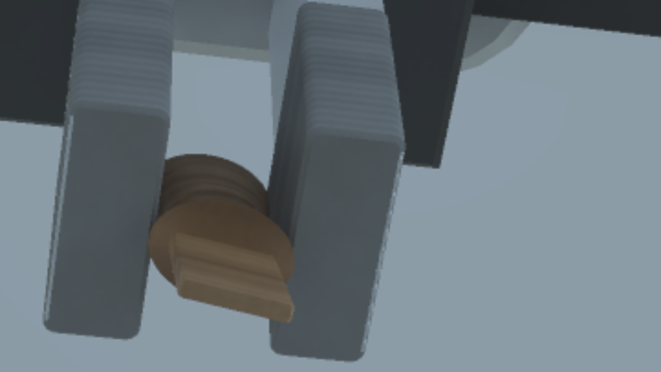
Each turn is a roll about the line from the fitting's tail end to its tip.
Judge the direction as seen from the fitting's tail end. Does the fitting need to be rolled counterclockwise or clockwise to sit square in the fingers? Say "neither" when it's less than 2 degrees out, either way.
clockwise
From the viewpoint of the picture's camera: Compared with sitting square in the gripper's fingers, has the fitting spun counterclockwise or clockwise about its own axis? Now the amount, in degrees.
clockwise, 8 degrees
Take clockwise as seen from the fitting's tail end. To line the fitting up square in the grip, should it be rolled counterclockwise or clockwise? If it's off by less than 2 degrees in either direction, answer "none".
clockwise
